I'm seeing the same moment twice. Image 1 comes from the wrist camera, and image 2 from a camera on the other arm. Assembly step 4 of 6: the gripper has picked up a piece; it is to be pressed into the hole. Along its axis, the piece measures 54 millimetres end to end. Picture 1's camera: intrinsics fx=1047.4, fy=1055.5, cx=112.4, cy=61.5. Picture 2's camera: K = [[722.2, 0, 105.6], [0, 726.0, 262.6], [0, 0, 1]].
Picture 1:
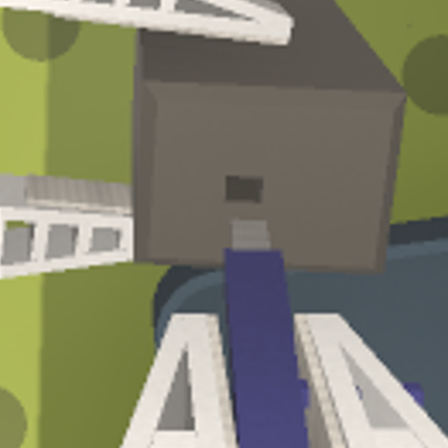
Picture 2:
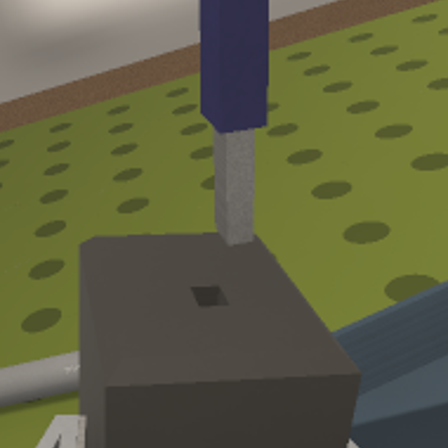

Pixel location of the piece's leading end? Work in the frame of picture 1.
x=248, y=230
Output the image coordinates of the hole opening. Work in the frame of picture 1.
x=243, y=189
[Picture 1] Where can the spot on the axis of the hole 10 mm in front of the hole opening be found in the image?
x=253, y=225
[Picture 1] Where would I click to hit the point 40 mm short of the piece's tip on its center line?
x=266, y=398
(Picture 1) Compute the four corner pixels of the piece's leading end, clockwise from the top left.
x=231, y=219, x=265, y=219, x=265, y=242, x=231, y=241
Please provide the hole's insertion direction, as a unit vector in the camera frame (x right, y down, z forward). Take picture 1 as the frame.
[0.01, -0.29, 0.96]
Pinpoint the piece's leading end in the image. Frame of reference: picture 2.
x=234, y=234
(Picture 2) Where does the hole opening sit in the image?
x=209, y=296
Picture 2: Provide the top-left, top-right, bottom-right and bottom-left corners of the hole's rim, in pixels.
x=189, y=287, x=219, y=285, x=230, y=305, x=199, y=306
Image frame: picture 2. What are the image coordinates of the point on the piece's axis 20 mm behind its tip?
x=232, y=38
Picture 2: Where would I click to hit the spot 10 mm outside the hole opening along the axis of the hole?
x=216, y=208
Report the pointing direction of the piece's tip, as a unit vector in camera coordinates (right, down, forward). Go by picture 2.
[0.10, 0.85, 0.51]
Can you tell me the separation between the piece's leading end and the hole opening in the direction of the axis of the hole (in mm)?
7.1 mm
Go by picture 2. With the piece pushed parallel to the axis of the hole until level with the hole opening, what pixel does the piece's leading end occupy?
x=228, y=295
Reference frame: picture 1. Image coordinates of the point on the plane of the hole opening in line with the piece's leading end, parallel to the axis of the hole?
x=242, y=204
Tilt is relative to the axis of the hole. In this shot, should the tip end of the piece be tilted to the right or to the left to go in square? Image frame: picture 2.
It should be tilted to the left.
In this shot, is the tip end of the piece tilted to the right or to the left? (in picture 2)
It's tilted to the right.
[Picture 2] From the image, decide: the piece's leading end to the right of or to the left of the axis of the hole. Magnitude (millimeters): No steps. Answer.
Right, 2.0 mm
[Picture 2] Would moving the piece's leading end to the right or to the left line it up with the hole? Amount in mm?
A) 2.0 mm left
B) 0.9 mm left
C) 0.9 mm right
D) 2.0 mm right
A
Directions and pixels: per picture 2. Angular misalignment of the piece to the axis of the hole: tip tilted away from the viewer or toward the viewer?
Away
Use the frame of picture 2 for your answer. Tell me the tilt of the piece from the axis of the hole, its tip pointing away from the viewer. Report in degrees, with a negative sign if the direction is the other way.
+7
